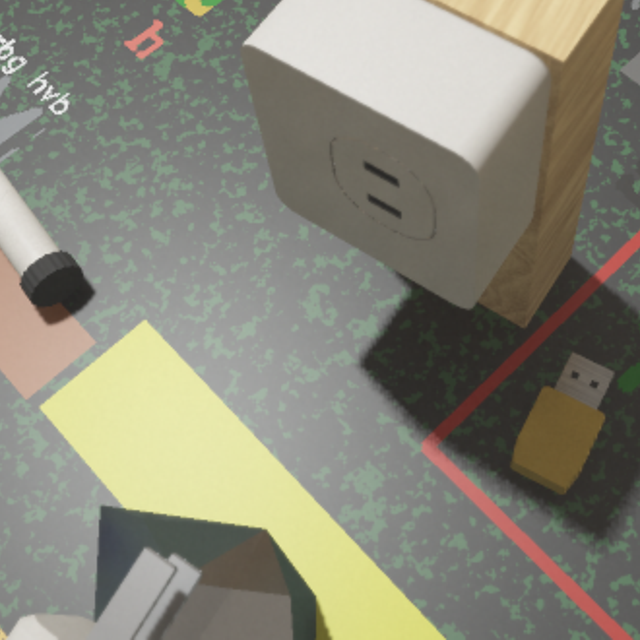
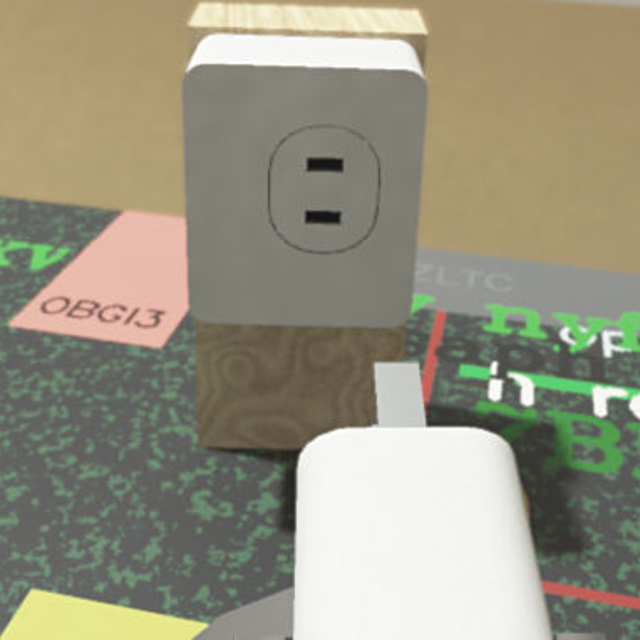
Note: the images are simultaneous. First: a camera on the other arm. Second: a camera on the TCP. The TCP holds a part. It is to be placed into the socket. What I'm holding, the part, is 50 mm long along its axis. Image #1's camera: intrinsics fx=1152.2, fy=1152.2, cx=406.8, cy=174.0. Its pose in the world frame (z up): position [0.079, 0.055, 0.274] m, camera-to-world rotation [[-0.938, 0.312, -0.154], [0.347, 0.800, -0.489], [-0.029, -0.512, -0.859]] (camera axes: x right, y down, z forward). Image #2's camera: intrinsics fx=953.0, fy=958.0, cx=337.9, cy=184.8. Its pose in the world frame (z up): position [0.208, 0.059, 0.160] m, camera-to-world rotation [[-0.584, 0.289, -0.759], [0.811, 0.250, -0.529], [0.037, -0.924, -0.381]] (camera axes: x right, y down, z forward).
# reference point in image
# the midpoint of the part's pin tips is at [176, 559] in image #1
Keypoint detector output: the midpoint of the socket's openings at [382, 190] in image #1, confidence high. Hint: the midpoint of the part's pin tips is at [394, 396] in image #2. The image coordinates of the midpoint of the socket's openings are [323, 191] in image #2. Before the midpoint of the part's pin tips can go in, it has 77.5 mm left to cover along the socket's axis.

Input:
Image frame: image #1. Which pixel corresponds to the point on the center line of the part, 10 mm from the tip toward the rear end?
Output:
[141, 614]
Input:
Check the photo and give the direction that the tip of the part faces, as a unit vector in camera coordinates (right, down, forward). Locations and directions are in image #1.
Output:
[0.52, -0.82, 0.25]
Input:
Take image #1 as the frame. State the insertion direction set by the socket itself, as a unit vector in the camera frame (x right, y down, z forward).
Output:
[0.55, -0.73, 0.42]
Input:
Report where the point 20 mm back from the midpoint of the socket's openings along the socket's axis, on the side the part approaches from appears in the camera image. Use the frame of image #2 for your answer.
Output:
[324, 229]
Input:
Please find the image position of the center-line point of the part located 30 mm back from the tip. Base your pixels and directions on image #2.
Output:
[410, 578]
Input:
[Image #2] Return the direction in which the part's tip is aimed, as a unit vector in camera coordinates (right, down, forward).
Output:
[-0.02, -0.55, 0.83]
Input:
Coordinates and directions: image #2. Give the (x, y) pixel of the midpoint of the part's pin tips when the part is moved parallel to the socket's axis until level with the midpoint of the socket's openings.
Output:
[369, 191]
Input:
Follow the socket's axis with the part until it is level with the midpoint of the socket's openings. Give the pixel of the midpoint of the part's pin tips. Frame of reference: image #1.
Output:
[426, 214]
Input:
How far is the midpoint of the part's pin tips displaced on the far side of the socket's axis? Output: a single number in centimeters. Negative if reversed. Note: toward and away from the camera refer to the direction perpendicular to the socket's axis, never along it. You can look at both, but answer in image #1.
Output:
-0.34
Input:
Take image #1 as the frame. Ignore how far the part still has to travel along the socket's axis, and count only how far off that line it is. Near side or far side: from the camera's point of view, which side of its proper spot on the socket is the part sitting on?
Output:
Near side
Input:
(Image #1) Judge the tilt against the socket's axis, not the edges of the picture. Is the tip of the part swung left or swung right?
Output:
It's swung left.
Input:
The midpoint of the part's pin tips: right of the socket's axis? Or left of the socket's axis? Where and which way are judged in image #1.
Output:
right
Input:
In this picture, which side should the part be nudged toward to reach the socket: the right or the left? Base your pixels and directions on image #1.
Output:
It should be nudged toward the left.
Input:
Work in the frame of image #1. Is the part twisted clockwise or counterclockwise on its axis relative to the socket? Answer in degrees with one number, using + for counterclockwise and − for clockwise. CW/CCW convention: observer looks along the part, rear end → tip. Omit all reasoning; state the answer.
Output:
2
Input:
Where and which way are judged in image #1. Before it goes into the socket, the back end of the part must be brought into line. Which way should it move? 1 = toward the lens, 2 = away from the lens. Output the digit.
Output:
1
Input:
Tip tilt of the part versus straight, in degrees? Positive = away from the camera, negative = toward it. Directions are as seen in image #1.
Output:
-10°
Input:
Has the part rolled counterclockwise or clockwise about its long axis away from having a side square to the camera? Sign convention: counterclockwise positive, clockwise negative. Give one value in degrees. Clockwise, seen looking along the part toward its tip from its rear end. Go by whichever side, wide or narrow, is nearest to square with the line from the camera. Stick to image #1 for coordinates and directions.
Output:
19
